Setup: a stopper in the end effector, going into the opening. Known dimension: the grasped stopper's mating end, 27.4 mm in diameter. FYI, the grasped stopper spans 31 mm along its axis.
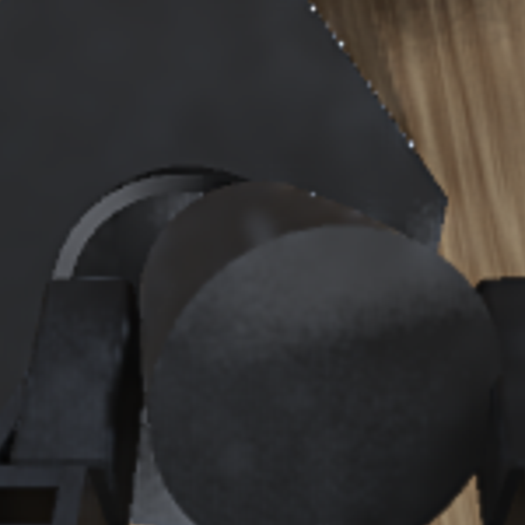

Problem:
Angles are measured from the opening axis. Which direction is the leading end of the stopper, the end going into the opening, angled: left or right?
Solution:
left

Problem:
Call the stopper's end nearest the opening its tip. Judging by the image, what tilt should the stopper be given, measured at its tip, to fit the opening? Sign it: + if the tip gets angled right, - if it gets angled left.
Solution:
14°

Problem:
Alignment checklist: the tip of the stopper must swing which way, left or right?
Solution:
right

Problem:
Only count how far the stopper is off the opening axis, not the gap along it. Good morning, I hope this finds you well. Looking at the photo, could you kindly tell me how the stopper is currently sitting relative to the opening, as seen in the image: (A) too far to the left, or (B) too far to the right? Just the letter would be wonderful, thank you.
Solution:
B

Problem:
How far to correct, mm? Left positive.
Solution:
7 mm

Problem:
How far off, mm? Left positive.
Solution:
-7 mm

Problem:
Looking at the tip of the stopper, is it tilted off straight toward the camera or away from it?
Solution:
Away

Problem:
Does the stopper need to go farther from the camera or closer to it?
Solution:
Farther from the camera, by 7 mm.

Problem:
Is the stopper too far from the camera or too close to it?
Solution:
Too close to the camera, by 7 mm.

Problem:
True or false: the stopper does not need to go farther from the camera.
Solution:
False
